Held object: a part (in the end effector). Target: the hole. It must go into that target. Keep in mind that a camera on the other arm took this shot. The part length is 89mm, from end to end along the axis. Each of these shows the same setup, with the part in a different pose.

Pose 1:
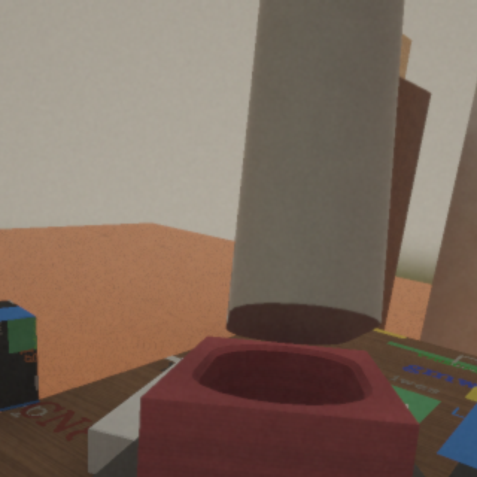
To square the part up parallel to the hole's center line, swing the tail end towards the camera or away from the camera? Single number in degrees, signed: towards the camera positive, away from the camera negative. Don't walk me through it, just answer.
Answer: 17

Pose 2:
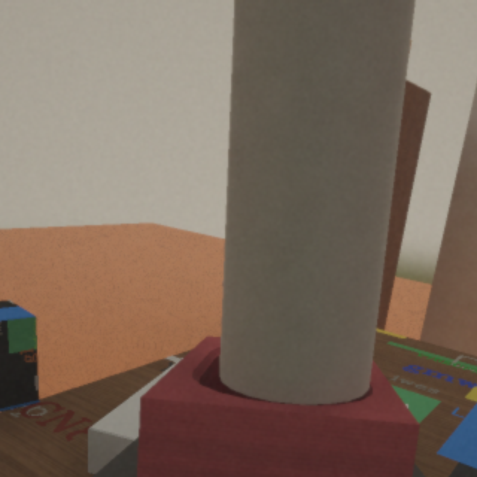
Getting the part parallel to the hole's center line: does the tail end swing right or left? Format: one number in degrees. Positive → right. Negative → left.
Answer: 1
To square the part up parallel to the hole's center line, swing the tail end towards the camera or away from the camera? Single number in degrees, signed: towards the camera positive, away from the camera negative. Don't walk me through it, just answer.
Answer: -5

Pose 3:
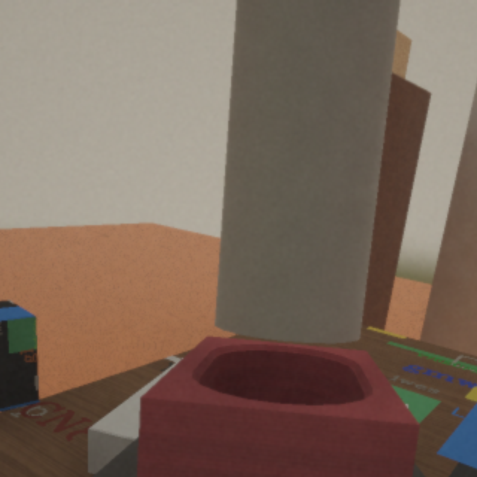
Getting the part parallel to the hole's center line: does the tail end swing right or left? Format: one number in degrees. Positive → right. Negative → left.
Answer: 0
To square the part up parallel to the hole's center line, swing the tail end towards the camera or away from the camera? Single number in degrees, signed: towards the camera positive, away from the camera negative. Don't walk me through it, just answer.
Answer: 0

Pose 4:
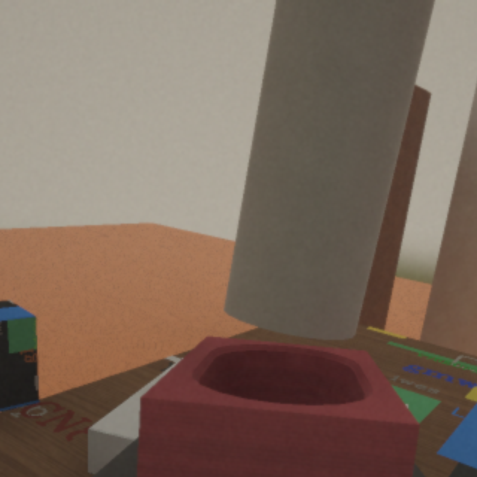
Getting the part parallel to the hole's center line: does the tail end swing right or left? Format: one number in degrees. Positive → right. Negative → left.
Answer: -6
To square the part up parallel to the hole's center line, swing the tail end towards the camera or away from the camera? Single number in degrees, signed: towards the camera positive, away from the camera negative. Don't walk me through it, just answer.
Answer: -4
